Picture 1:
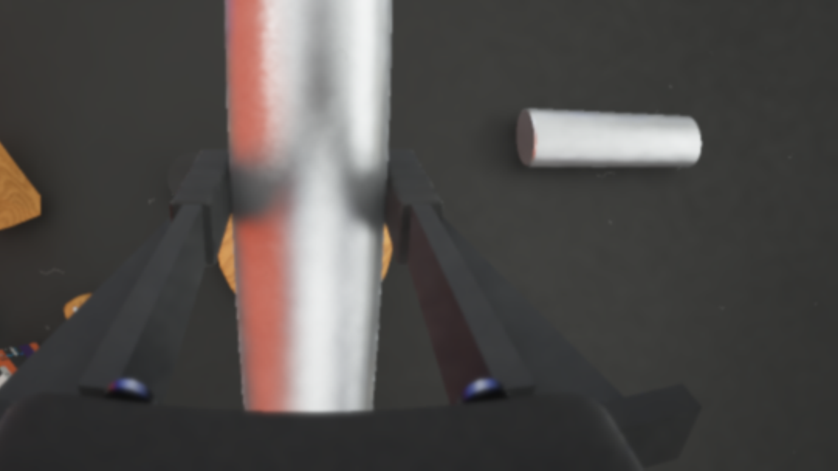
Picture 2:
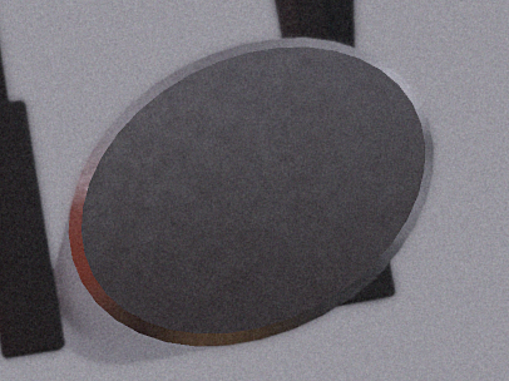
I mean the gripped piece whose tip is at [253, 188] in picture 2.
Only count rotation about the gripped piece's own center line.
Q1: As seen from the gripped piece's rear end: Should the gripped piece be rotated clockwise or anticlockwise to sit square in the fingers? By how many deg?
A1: anticlockwise, 19.4 deg
